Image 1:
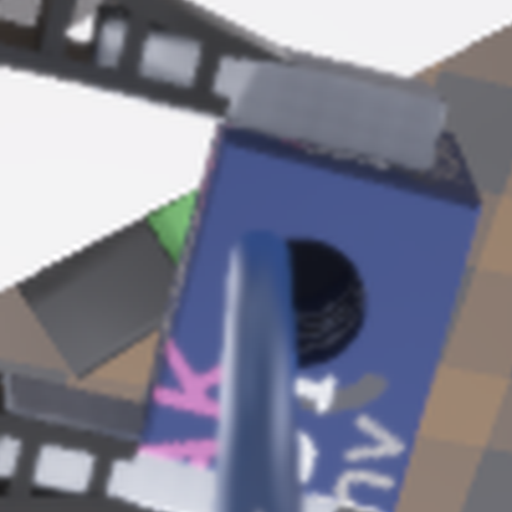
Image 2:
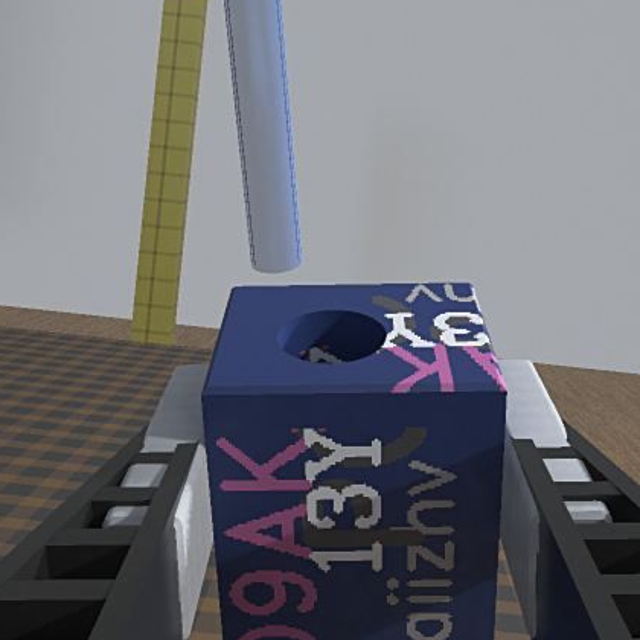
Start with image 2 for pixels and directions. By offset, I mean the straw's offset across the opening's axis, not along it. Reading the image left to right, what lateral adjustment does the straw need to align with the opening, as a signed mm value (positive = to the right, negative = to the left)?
+5.4 mm

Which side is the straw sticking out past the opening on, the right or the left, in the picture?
left

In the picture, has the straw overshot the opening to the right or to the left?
It has overshot to the left.

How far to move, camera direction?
4.6 mm away from the camera.

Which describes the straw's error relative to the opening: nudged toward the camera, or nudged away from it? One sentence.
It's nudged toward the camera.

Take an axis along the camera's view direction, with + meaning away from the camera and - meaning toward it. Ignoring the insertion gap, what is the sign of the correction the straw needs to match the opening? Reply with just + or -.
+

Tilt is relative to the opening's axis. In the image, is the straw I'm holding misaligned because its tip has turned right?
Yes

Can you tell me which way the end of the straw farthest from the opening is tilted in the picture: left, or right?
Left
